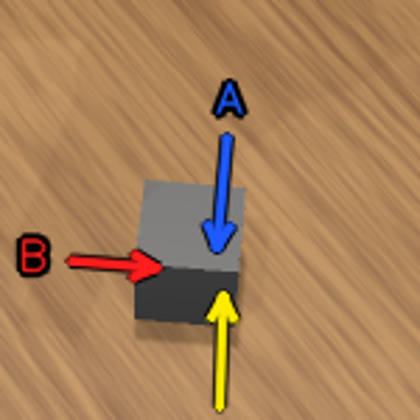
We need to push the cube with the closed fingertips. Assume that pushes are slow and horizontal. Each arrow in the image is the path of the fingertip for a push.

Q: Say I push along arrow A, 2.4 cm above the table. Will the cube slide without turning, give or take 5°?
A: No.
